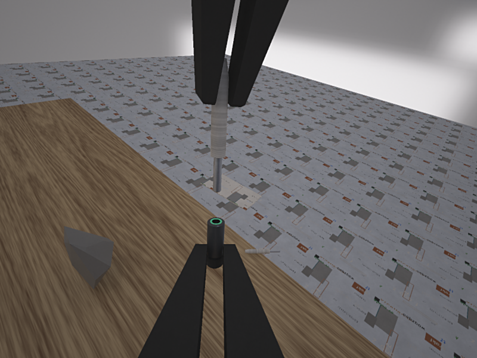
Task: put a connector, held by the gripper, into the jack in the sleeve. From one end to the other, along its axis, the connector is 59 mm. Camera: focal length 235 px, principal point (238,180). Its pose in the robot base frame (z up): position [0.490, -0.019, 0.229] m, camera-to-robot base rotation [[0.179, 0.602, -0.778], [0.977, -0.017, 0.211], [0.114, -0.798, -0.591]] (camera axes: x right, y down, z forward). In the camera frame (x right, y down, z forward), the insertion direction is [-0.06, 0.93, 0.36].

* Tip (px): (216,191)
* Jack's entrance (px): (216,221)
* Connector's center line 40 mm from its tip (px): (219,106)
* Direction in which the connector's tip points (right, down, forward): [-0.06, 0.93, 0.36]
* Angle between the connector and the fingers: 17.1°
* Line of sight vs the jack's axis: 58.9°
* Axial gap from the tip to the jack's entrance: 14.9 mm
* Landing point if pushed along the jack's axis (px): (216,217)

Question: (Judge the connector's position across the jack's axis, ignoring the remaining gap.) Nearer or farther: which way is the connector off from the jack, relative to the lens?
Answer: Farther

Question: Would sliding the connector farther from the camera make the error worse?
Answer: Yes

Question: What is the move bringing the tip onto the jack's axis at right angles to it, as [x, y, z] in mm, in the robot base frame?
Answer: [3.3, -0.4, 0.9]

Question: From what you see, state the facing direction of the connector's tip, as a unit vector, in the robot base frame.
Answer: [0.27, 0.00, -0.96]

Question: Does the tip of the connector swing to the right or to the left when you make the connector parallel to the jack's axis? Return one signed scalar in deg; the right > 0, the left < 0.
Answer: 0.0

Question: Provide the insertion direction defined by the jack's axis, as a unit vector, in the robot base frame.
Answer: [0.27, 0.00, -0.96]

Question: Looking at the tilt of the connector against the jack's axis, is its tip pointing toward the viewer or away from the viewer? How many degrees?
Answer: 0.0°
